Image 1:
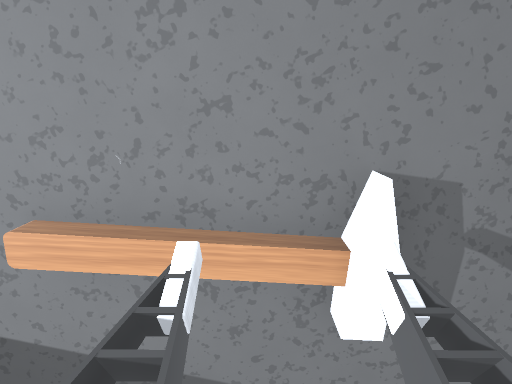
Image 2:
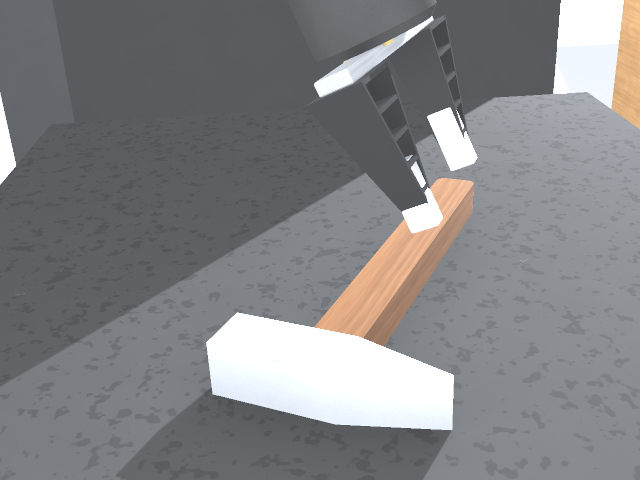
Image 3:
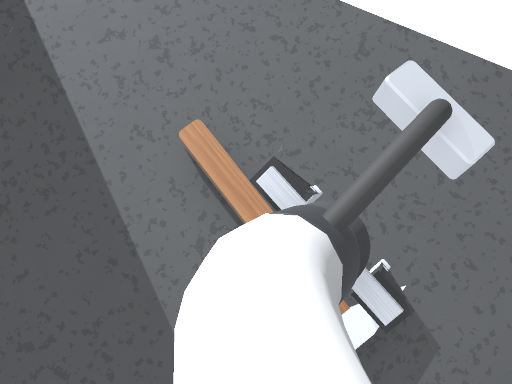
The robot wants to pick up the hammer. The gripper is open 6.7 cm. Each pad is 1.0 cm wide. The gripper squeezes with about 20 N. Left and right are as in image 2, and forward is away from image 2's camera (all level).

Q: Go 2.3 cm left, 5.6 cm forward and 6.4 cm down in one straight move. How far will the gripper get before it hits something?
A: About 7.9 cm
